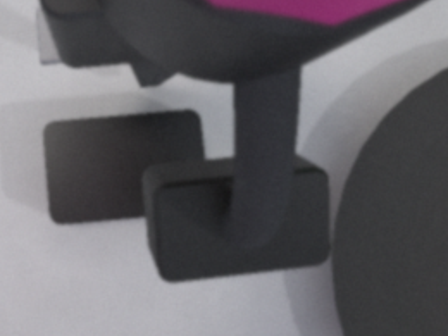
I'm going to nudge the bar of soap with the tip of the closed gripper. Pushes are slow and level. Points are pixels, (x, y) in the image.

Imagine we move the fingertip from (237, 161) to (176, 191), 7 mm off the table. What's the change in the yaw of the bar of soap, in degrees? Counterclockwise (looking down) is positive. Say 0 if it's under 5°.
-13
